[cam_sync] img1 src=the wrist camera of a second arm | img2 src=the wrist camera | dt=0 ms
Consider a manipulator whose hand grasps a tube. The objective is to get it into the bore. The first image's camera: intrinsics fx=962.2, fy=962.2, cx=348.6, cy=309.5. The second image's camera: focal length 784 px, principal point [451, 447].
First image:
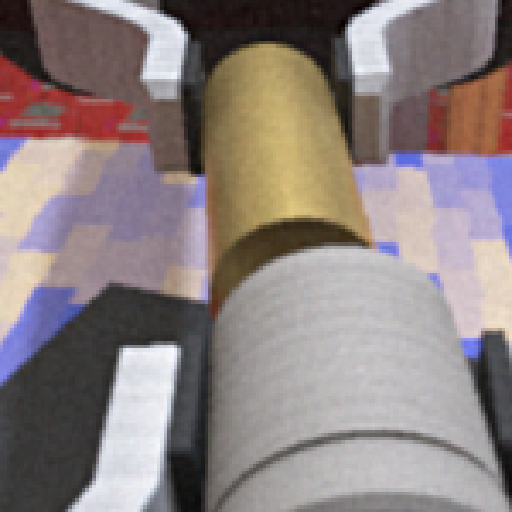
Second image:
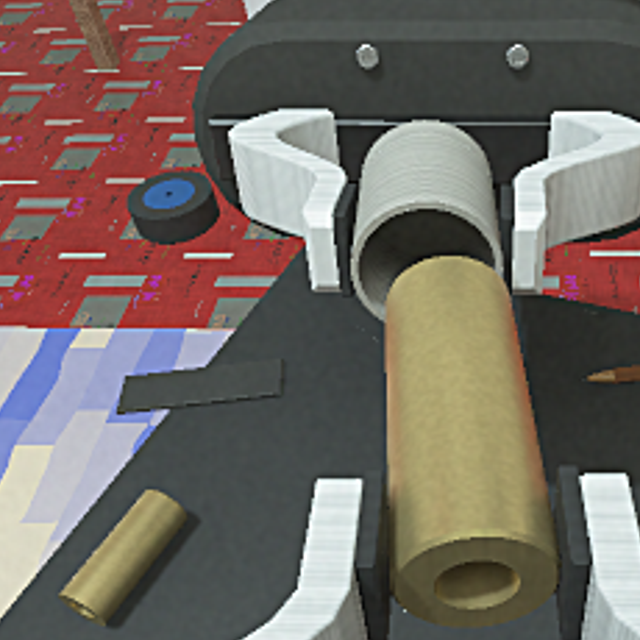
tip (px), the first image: [298, 294]
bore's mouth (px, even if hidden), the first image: [334, 348]
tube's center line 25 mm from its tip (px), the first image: [281, 193]
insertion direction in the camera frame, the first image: [0.10, 0.62, -0.78]
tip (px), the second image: [448, 309]
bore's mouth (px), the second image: [427, 272]
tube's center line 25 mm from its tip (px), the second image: [458, 413]
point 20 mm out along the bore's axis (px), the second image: [427, 340]
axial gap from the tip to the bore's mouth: 11.0 mm
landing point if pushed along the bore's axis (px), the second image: [446, 273]
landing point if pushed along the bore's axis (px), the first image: [303, 354]
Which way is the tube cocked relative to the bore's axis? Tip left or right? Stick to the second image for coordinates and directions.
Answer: left
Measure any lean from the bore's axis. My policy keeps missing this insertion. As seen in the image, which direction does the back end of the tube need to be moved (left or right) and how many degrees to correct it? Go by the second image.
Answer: Left, 2 degrees
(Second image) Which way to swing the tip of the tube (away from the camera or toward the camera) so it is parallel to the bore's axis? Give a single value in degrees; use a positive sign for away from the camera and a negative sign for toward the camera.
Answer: 2
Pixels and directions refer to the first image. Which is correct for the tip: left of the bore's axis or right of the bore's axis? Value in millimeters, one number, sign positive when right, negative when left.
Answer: -3.5
